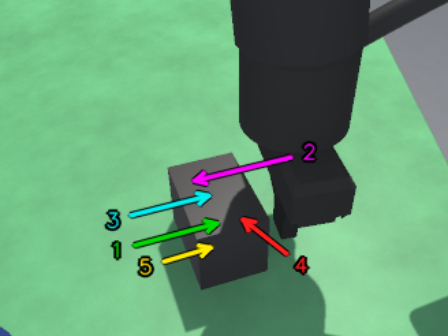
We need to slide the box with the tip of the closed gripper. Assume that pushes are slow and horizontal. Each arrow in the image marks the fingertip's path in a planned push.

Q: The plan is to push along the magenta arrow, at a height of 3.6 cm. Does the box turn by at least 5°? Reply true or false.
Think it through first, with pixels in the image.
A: The push goes from (290, 157) to (194, 180).
In the image, it goes mostly left.
The center of mass is at (217, 218). Projected to the push's height, it's at (216, 204).
The push's line passes above the center of mass.
Pushing left, above the center of mass, turns it counterclockwise.
Answer: true
